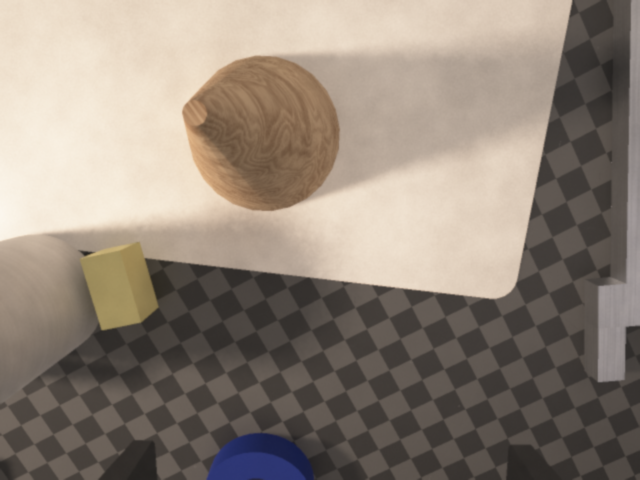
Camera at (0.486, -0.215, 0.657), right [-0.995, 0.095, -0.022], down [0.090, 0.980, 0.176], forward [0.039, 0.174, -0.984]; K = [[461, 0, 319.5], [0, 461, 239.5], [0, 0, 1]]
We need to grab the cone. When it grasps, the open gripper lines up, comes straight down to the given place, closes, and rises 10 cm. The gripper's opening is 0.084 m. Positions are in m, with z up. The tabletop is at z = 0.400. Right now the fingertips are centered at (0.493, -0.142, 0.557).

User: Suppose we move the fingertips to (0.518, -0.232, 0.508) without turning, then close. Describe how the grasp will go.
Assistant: It's held firmly, and lifts cleanly.
